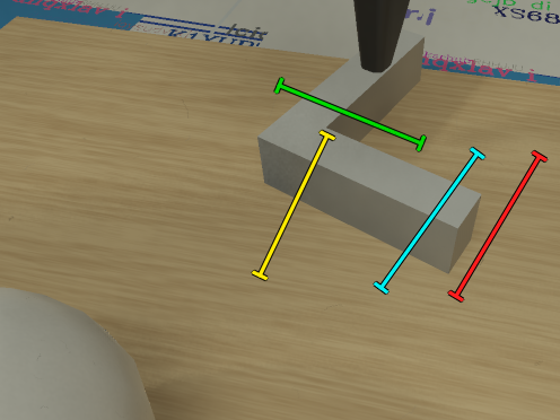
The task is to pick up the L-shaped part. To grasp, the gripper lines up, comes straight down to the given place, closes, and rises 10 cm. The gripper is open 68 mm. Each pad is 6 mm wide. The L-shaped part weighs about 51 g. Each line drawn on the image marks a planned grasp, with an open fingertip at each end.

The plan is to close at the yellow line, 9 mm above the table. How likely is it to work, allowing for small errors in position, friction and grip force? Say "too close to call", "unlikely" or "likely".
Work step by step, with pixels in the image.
Open fingertips: [259, 275] and [327, 135]
Way in: a finger hits the L-shaped part at [333, 99].
Answer: unlikely
